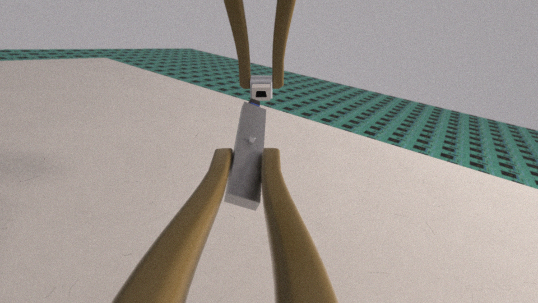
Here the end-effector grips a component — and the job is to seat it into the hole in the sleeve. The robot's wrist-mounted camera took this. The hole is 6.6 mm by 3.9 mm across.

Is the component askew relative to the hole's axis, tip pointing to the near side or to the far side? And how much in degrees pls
11.8 deg to the near side
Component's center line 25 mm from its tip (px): (251, 130)

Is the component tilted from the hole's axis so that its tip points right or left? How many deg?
0.4 deg right

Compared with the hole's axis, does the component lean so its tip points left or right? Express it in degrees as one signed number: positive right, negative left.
0.4

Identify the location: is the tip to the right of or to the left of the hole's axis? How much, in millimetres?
3.1 mm left

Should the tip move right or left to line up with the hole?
Right
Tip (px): (254, 102)

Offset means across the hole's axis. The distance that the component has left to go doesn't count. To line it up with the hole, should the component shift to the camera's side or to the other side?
the other side

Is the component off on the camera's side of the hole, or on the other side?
the camera's side

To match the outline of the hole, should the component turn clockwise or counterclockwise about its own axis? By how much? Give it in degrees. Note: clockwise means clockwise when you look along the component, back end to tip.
22.9 deg counterclockwise
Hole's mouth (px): (261, 94)
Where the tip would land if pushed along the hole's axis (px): (256, 89)
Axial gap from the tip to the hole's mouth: 23.3 mm
